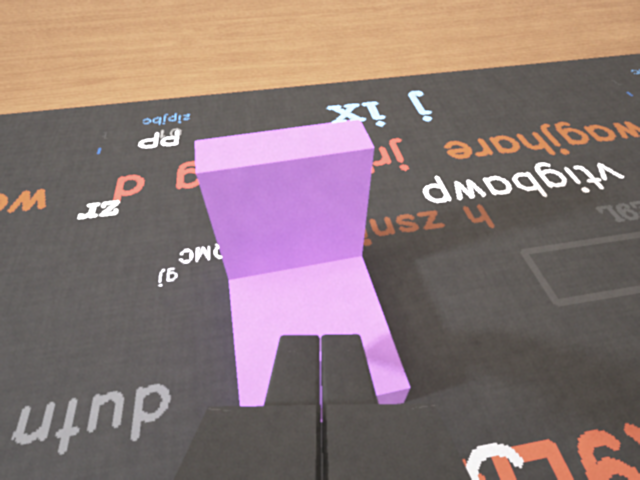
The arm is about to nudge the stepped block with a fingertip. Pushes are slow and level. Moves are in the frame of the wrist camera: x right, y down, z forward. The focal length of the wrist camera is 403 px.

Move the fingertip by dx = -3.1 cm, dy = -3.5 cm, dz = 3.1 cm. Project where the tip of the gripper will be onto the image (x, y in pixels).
[242, 239]

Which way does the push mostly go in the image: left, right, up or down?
up

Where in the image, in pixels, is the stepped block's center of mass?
[298, 267]

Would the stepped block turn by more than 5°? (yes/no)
yes

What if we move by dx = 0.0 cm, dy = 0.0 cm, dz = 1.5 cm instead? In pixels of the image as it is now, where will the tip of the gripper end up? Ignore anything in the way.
[320, 335]

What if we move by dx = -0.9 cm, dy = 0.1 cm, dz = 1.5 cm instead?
[296, 339]

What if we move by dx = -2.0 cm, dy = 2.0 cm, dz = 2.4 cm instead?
[269, 383]

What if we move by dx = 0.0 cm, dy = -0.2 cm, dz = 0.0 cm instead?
[320, 340]
